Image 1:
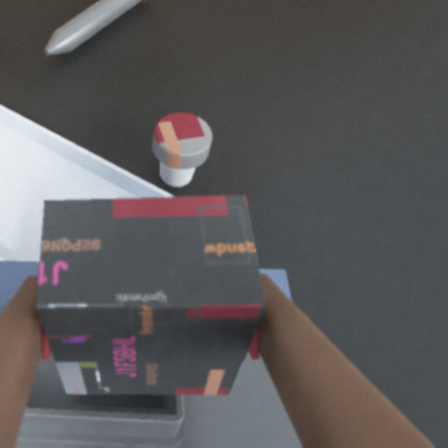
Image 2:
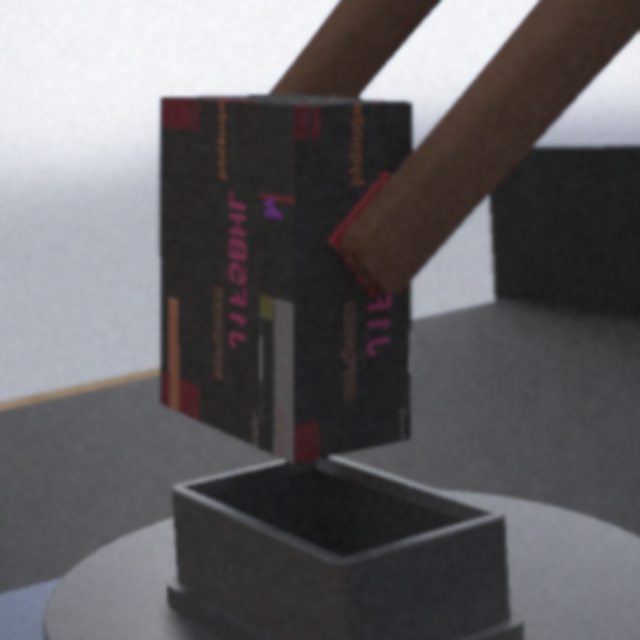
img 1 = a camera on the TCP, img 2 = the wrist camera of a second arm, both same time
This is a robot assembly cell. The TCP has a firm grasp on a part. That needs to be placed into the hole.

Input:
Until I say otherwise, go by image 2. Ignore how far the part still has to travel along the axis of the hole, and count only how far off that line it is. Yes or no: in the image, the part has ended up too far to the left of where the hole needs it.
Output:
Yes
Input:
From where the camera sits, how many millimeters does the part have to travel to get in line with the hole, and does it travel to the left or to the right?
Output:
8.0 mm, to the right
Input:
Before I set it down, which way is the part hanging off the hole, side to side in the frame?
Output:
Left
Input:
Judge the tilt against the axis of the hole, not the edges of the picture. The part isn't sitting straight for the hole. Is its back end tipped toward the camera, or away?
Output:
Toward
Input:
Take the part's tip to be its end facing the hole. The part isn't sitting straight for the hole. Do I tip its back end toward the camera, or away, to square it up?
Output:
Away
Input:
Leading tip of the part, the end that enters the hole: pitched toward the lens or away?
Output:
Away
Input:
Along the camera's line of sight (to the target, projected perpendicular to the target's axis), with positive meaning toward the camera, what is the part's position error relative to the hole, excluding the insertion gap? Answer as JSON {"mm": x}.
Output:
{"mm": -13.3}
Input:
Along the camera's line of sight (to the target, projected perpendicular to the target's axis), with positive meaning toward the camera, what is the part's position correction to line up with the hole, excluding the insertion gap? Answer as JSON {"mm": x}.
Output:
{"mm": 13.3}
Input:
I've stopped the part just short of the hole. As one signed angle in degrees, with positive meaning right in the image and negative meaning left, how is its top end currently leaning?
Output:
3°
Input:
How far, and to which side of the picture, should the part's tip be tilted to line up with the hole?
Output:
3° to the right
